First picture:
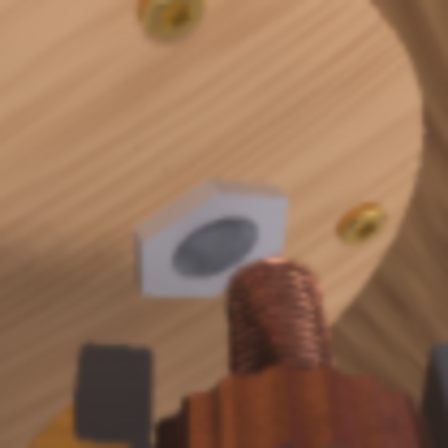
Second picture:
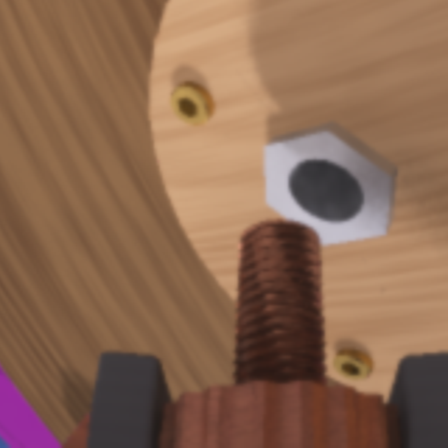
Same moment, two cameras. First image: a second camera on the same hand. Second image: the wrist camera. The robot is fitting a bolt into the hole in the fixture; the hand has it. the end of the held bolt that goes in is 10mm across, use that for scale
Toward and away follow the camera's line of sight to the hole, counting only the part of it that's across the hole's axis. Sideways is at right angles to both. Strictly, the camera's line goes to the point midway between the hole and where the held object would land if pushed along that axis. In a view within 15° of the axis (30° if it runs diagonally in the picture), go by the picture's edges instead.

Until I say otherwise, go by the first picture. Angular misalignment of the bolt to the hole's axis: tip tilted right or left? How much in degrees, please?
Right, 18°

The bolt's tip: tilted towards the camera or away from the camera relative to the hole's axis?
Away

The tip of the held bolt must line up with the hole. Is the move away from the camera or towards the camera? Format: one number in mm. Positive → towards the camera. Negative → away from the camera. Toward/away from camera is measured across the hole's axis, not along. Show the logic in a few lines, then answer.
The first picture: tip at (273, 289), hole at (215, 248)
The second picture: tip at (280, 239), hole at (325, 191)
Let g be the gap along the axis, d the offset away from the first picture's camera, and s the offset to the right in the first picture
s ≈ 2.7 mm
In the first picture it looks 6.9 mm out along the axis: 0.83 g + 0.55 d - 0.01 s = 6.9
In the second picture it looks 8.1 mm out along the axis: 0.69 g - 0.51 d + 0.52 s = 8.1
Solving: g = 9.0 mm, d = -1.0 mm
Final answer: -1.0

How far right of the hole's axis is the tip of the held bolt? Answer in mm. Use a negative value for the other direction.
2.7
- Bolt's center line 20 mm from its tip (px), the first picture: (286, 418)
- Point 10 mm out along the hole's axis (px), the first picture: (258, 312)
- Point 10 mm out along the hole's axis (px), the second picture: (292, 237)
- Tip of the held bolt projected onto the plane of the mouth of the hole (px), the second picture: (309, 198)
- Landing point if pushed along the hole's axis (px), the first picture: (234, 232)
